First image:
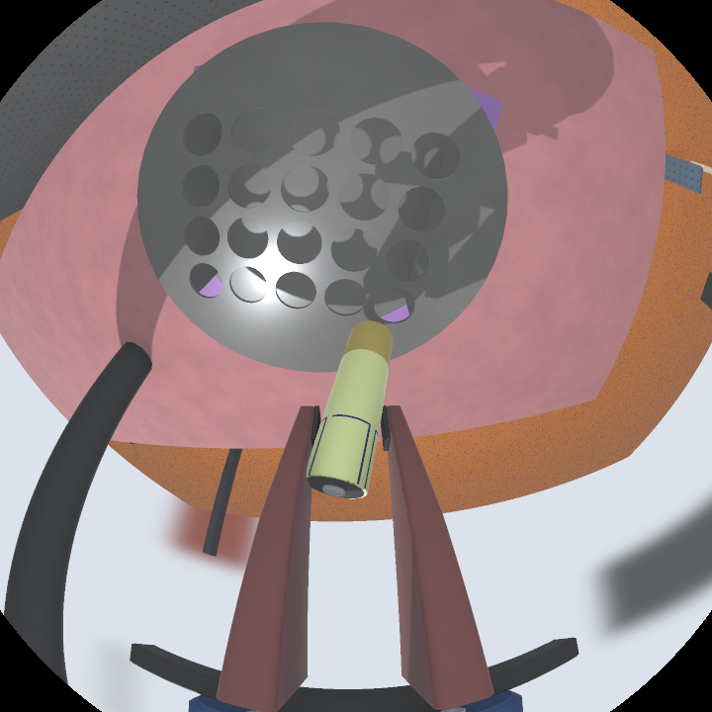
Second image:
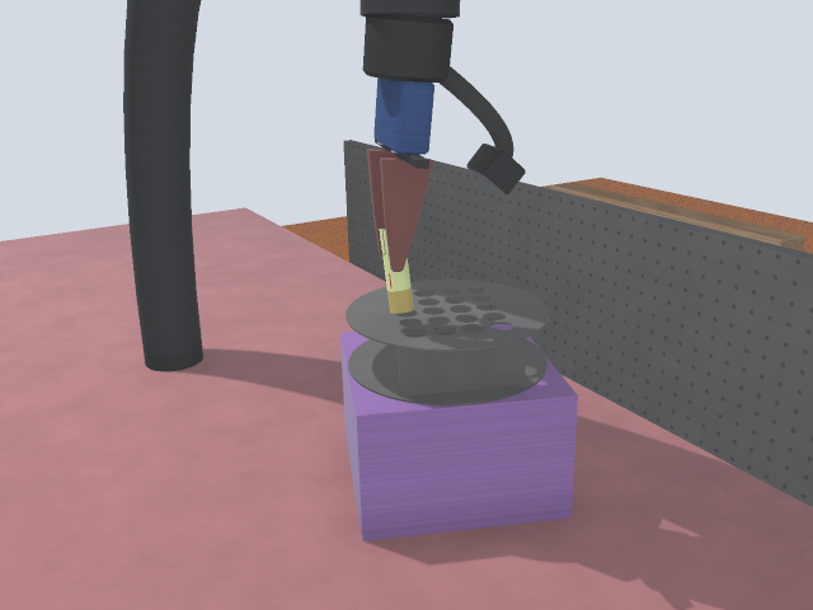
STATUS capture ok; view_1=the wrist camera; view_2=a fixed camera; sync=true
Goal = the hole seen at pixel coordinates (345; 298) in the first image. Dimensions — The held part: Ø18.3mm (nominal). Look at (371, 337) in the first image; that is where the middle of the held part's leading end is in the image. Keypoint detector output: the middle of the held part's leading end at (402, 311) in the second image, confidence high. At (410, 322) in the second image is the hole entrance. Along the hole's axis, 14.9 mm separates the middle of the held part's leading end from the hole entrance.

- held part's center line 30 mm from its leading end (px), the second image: (397, 272)
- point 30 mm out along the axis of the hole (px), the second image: (410, 286)
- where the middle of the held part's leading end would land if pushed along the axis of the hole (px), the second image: (402, 329)
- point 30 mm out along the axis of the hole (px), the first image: (341, 338)
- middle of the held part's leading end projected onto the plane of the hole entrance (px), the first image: (370, 318)

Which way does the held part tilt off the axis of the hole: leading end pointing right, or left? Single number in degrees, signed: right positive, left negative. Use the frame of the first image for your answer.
10

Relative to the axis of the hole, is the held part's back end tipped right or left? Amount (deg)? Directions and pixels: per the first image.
left, 10°
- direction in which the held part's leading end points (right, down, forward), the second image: [0.12, 0.97, 0.19]
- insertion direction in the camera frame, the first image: [0.02, -0.66, 0.75]

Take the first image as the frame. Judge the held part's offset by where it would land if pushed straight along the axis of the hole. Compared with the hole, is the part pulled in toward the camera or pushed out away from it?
Pushed out

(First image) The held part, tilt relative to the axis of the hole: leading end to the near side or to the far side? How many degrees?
near side, 3°
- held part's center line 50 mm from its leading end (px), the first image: (346, 443)

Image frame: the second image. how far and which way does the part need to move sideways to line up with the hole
7 mm right
